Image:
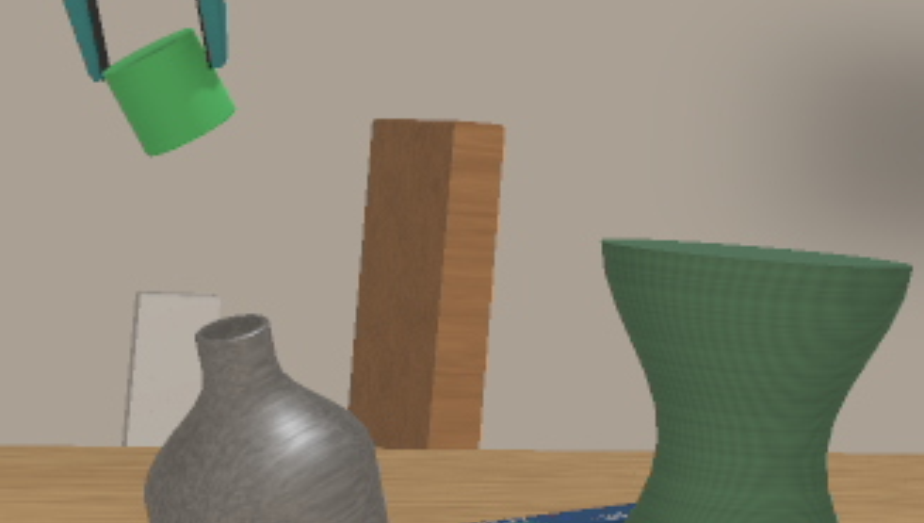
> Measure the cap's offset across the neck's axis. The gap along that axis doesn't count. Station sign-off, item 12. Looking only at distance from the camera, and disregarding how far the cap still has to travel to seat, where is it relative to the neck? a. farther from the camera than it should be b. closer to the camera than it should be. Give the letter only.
a
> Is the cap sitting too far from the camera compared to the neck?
Yes
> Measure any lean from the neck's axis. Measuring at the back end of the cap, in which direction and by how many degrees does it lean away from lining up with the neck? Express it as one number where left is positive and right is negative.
+17°
